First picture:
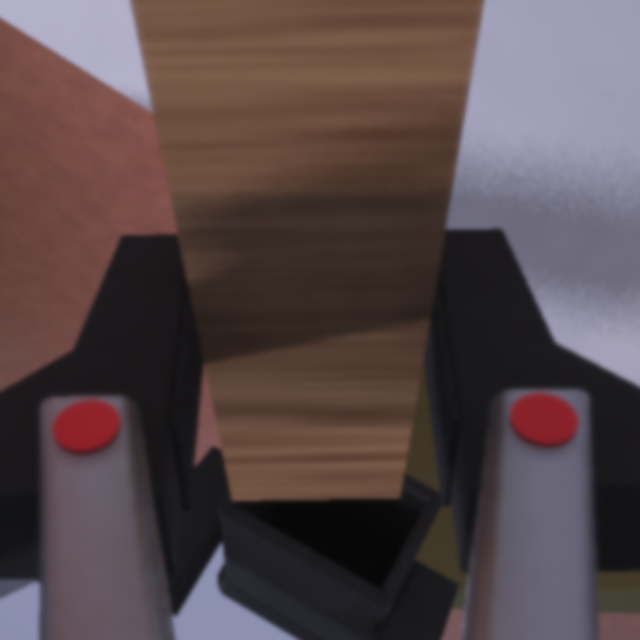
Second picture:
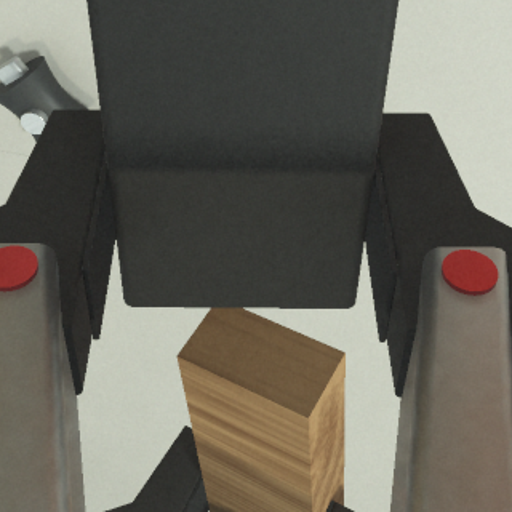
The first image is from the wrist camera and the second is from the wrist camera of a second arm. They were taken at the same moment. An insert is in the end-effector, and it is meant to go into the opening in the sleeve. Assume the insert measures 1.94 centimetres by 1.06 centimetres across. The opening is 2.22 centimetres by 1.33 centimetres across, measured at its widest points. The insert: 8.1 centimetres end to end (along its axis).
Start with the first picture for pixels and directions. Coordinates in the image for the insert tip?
(315, 456)

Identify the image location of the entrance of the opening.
(331, 502)

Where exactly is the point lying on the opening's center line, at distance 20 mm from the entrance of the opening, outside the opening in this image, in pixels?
(342, 453)

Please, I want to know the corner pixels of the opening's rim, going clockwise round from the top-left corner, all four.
(284, 422), (427, 501), (381, 589), (234, 504)

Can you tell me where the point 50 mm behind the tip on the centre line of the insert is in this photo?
(311, 209)

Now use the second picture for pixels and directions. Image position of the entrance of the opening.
(240, 249)

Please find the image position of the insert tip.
(260, 354)

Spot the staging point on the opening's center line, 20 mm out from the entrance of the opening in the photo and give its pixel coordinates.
(239, 351)

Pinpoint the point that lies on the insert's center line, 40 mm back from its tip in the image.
(275, 496)

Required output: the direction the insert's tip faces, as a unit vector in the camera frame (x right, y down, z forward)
[-0.07, -0.75, -0.66]

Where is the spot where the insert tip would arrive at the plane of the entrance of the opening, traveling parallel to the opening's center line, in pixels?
(263, 259)

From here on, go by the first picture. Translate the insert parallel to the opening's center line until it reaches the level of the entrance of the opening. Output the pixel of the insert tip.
(308, 501)

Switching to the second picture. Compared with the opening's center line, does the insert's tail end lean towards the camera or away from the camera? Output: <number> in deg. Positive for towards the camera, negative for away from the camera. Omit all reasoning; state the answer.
-1.8

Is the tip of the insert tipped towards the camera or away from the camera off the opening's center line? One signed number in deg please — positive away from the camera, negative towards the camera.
-1.8

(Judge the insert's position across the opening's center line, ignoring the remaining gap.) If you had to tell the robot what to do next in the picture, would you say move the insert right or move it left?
I'd say move it left.

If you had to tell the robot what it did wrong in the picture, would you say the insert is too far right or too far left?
I'd say it's too far right.

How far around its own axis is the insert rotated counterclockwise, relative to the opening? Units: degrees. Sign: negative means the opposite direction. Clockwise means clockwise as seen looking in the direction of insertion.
29.9

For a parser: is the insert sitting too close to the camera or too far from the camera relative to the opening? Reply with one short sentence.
It is too close to the camera.

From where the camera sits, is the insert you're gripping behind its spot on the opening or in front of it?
In front

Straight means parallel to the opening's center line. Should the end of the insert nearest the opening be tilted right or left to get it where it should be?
right

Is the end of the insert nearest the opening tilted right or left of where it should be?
left

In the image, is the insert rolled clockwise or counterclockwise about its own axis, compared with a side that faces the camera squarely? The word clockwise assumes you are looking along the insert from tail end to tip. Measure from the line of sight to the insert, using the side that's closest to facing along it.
Counterclockwise

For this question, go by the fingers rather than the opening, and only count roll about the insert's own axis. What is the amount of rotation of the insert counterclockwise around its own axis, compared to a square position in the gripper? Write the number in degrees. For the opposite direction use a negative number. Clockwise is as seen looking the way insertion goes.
0.0
